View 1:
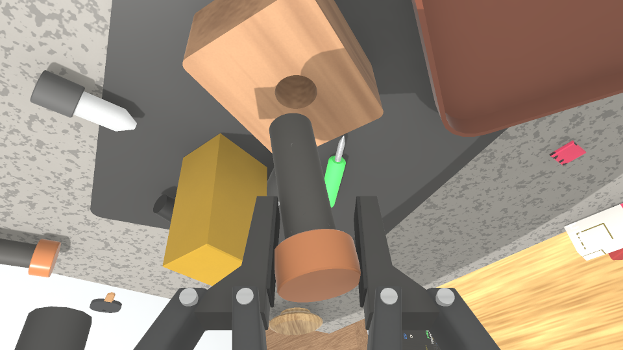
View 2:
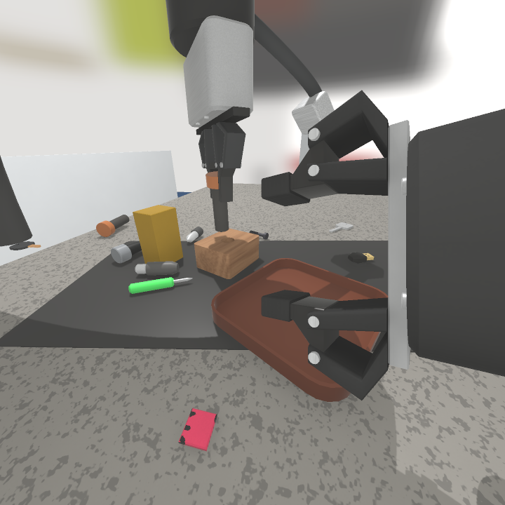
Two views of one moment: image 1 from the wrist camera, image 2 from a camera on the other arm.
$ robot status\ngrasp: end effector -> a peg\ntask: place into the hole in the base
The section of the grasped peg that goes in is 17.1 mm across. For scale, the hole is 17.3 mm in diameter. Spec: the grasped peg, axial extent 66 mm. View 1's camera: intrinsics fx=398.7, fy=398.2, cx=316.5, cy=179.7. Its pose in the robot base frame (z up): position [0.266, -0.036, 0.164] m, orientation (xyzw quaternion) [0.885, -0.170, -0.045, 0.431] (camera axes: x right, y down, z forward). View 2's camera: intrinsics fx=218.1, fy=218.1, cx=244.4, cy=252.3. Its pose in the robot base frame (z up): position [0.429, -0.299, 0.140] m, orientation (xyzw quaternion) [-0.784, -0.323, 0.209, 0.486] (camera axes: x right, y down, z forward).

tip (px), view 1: (290, 128)
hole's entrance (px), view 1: (296, 92)
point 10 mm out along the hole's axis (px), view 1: (296, 108)
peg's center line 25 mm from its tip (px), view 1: (300, 178)
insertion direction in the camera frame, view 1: [-0.07, -0.78, 0.62]
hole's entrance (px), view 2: (227, 240)
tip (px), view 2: (222, 228)
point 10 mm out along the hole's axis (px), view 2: (227, 232)
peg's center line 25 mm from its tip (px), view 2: (220, 209)
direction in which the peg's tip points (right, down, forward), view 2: [0.01, 0.84, 0.54]
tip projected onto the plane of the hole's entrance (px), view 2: (222, 240)
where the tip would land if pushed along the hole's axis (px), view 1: (289, 103)
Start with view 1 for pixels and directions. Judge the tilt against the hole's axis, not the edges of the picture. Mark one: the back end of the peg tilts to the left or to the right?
right
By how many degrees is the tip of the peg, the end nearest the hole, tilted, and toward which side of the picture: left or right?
6° to the left
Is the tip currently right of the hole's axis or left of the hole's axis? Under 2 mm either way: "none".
left
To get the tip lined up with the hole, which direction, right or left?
right
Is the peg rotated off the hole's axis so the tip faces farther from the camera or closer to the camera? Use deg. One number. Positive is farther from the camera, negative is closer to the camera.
-3
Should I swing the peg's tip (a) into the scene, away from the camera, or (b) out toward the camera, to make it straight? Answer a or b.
a
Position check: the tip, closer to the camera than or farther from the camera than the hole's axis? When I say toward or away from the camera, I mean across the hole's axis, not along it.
farther
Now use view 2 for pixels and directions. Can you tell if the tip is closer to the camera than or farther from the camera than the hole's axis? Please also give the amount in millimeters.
0.9 mm farther
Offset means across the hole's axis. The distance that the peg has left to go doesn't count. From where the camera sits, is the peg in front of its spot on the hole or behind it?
behind
